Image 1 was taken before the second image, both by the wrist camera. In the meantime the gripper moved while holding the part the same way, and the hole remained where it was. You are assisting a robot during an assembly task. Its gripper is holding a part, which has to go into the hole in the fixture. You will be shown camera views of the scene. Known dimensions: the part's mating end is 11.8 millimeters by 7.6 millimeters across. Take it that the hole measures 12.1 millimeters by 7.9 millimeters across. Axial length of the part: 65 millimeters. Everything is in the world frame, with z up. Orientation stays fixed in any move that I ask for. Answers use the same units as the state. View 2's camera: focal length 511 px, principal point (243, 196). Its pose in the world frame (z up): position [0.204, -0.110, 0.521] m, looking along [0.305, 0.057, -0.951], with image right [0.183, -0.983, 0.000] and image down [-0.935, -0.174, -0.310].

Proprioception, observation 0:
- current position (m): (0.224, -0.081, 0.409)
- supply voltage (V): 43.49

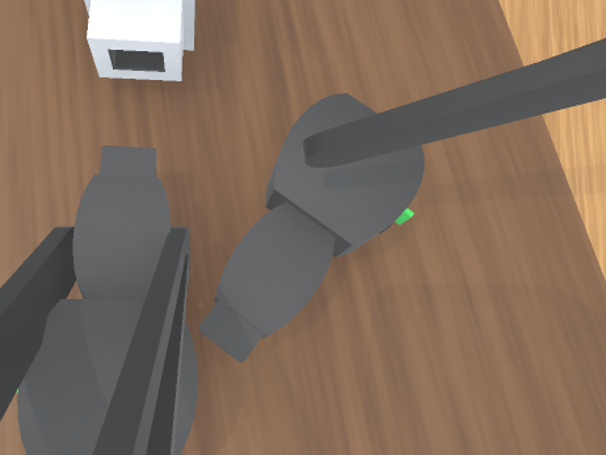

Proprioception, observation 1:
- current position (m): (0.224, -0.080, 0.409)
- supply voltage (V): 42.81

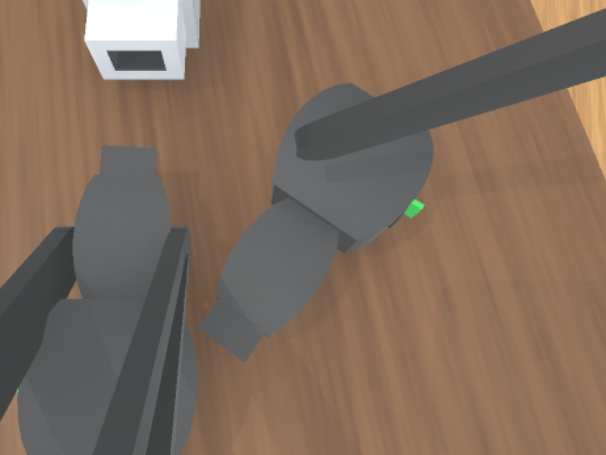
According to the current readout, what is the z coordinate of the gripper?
0.409 m

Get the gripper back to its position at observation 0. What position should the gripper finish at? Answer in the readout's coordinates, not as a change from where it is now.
(0.224, -0.081, 0.409)
